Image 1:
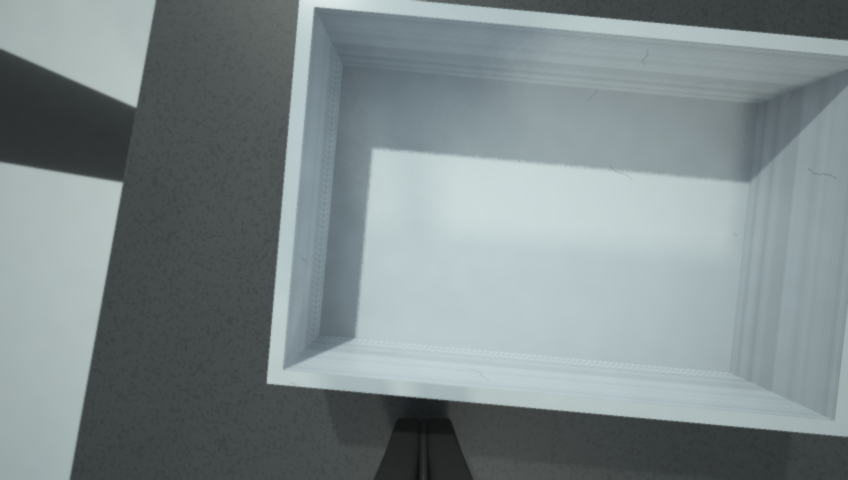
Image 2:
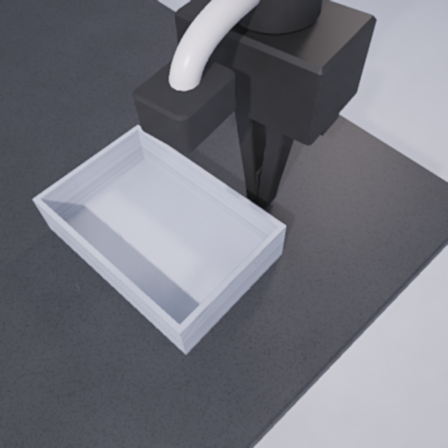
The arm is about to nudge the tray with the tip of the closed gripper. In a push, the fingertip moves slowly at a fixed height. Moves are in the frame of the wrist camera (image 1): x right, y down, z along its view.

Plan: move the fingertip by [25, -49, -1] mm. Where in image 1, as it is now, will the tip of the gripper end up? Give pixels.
[494, 304]

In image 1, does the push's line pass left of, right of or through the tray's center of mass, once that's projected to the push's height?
Through it

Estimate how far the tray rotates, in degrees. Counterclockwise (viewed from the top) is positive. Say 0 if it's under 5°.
0
